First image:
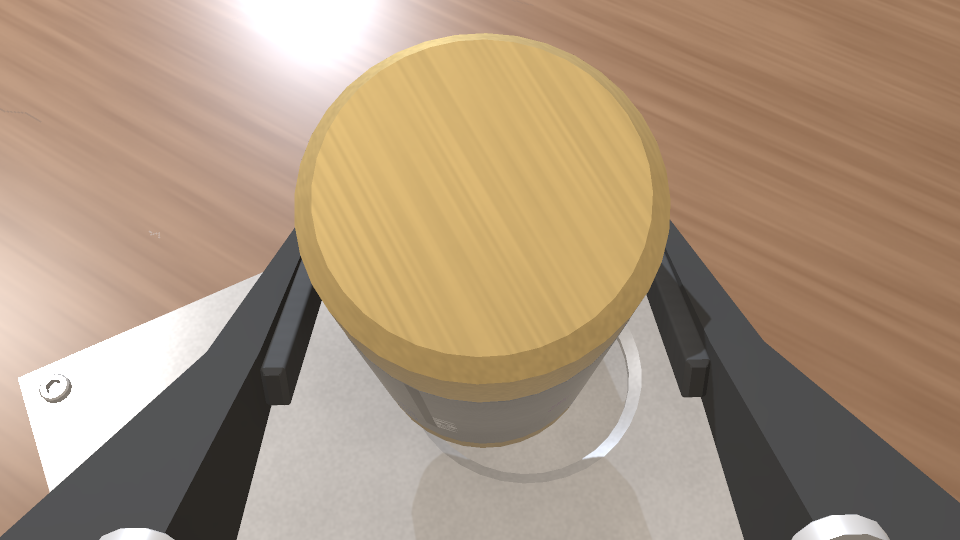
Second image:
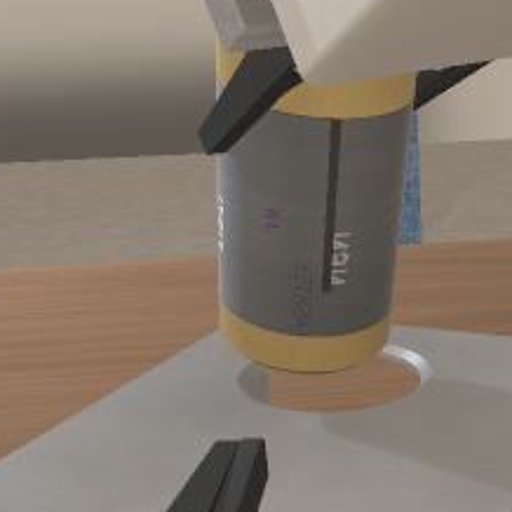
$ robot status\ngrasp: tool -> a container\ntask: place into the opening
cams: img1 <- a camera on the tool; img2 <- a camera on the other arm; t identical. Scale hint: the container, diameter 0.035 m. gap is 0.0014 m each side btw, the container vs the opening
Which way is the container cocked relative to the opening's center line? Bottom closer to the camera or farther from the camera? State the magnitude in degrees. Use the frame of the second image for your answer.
12 deg farther
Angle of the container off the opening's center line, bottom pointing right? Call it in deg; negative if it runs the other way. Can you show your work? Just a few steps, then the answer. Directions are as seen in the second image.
Bottom at (305, 333)
30 mm back along its center line: (311, 198)
If it were straight, that would be at (292, 187)
The difference has a component of 18.6 px right
At about 5.21 px/mm, that's 18.6 / 5.21 = 3.6 mm
Its top leans asin(3.6 / 30) = 7° that way, so its bottom points left
So: -7
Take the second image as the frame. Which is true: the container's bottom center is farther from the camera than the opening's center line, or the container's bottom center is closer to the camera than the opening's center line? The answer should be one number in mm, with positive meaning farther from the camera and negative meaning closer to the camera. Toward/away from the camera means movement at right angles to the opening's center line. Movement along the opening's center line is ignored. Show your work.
The second image: bottom at (305, 333), opening at (334, 373)
The first image: bottom at (484, 341), opening at (523, 366)
Let g be the gap along the axis, d the offset away from the second image's camera, and s the offset to the right in the second image
s ≈ -5.6 mm
In the second image it looks 8.7 mm out along the axis: 0.93 g + 0.36 d = 8.7
In the first image it looks 3.3 mm out along the axis: 0.42 g + 0.82 d - 0.39 s = 3.3
Solving: g = 11.0 mm, d = -4.3 mm
So: -4.3
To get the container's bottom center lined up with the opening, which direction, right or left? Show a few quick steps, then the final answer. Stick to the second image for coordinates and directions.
Bottom at (305, 333), opening at (334, 373)
Gap along the axis ≈ 10.9 mm
Pushed straight in, it lands at (309, 382)
Its miss has a component of 26.0 px left
Scale that way ≈ 4.66 px/mm
Offset = 26.0 / 4.66 = 5.6 mm
So: right
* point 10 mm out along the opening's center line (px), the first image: (526, 341)
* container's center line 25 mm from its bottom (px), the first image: (483, 302)
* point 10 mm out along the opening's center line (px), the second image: (331, 329)
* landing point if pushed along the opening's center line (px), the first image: (484, 368)
